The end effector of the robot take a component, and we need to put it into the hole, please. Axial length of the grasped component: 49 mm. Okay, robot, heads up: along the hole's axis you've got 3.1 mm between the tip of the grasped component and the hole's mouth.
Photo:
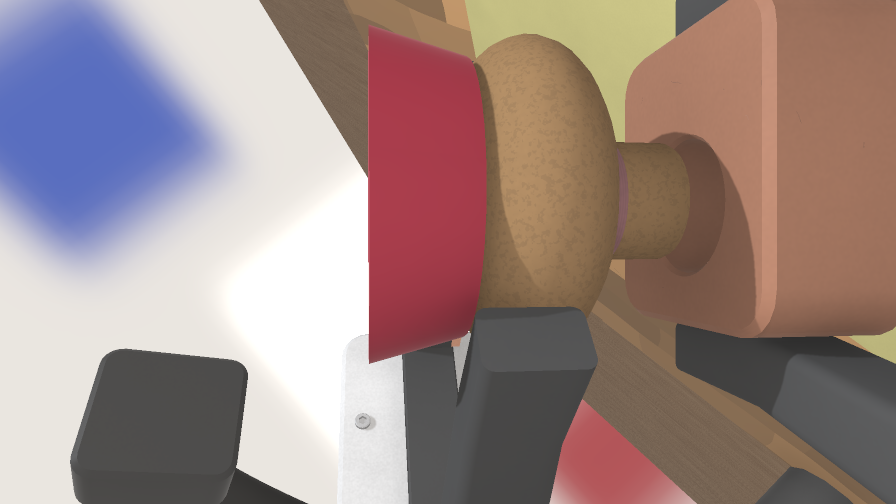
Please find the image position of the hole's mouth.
[683, 206]
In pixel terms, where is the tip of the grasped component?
[660, 201]
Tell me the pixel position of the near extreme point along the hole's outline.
[722, 206]
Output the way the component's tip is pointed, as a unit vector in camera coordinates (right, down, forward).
[0.99, 0.00, 0.14]
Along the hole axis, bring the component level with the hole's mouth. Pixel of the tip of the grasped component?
[677, 201]
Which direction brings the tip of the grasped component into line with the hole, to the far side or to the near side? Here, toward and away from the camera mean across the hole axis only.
near side
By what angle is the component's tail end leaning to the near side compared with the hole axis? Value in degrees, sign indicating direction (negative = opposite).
0
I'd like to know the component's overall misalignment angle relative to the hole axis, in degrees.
0
